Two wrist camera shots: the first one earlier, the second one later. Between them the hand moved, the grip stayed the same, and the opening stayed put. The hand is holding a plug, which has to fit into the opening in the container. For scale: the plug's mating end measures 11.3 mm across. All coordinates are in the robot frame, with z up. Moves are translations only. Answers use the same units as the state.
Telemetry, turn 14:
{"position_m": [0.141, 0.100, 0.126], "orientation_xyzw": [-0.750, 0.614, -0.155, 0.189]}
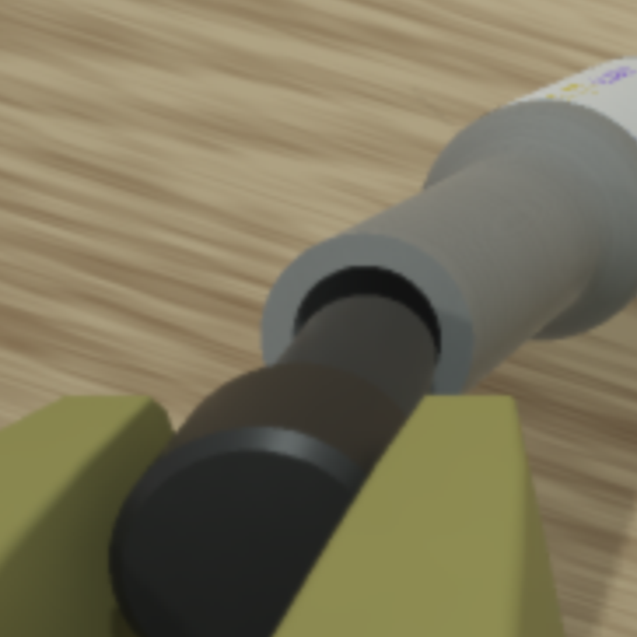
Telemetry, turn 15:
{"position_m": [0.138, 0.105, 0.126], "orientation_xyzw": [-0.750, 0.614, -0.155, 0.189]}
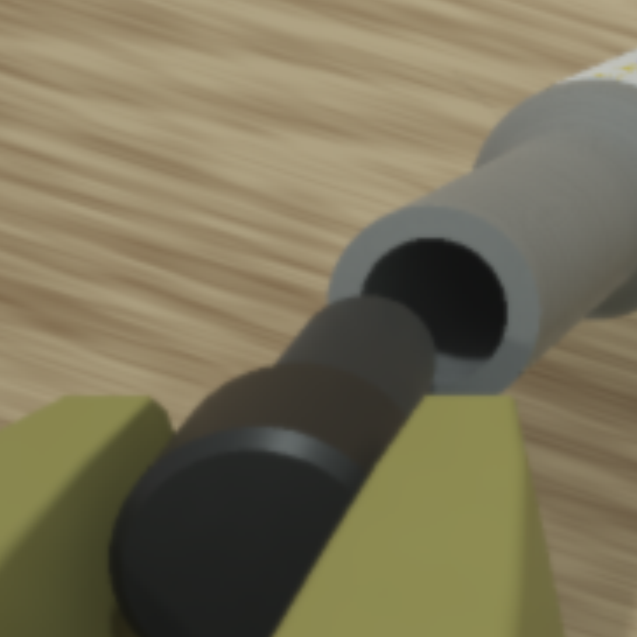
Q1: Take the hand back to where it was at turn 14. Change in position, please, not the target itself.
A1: [0.003, -0.005, 0.000]
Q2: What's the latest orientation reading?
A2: [-0.750, 0.614, -0.155, 0.189]
